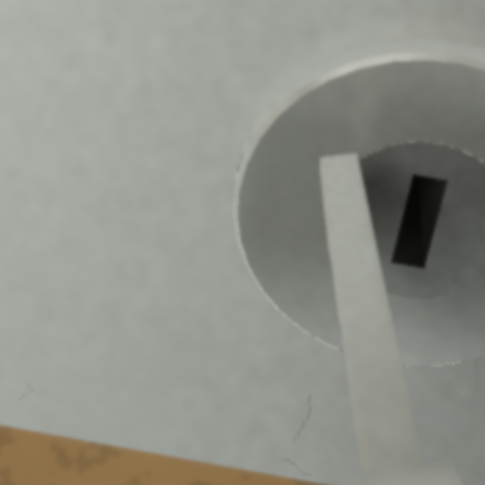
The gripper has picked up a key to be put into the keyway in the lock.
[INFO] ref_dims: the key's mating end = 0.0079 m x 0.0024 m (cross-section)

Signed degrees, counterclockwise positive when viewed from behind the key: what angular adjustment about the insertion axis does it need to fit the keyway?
-15

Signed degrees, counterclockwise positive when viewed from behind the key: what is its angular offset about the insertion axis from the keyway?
+15

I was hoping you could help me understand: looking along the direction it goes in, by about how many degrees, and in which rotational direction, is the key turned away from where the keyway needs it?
15° counterclockwise

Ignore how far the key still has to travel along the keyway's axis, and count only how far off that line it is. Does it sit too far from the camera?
No.

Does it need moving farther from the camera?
Yes.

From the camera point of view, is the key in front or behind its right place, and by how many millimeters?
In front, 5.7 mm

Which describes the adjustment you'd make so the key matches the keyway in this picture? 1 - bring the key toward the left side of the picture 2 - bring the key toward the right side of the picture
2

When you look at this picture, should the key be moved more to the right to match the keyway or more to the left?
right

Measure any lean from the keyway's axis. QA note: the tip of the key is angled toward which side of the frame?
Left

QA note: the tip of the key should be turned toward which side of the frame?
Right

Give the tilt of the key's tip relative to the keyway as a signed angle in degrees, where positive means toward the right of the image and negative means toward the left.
-7°
